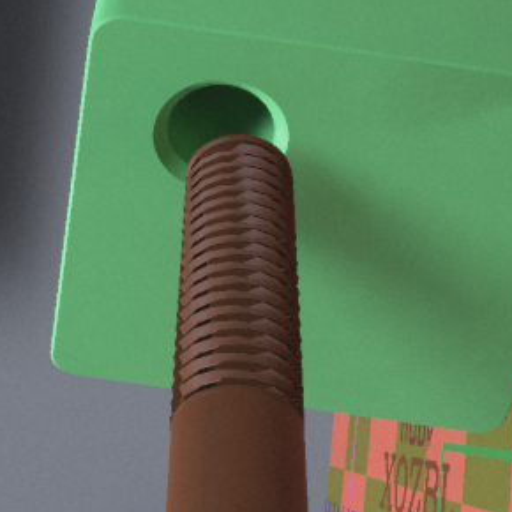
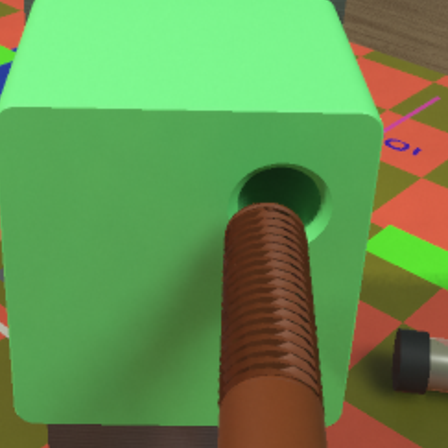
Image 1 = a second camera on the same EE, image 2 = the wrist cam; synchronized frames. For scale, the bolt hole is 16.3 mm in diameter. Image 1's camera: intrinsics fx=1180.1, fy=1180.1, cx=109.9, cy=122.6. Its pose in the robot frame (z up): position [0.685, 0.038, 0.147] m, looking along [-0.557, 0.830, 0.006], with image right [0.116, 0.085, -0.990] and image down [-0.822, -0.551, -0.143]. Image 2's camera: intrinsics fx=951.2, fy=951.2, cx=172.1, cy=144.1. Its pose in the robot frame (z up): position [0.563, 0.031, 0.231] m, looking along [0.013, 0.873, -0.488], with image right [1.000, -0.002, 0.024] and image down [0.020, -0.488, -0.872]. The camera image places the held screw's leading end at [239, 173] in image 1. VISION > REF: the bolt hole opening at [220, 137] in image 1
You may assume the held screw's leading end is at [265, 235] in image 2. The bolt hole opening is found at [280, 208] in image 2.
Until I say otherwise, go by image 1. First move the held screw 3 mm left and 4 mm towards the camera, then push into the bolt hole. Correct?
Not yet. Swing the held screw's rear end 4° towards the camera, pivoting on its leading end. Then make that move, and slide it straight in.
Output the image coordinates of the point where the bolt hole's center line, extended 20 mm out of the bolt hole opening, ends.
[219, 220]
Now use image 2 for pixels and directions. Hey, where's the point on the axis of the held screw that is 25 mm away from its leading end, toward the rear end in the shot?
[268, 319]
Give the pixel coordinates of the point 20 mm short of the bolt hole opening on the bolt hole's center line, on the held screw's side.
[291, 270]
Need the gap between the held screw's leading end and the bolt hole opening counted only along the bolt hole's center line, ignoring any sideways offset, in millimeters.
4 mm
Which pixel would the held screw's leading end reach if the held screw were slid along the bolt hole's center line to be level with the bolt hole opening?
[263, 222]
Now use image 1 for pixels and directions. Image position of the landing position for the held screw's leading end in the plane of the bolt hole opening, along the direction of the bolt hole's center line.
[239, 156]
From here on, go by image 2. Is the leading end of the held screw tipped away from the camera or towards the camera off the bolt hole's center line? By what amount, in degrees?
Away, 1°
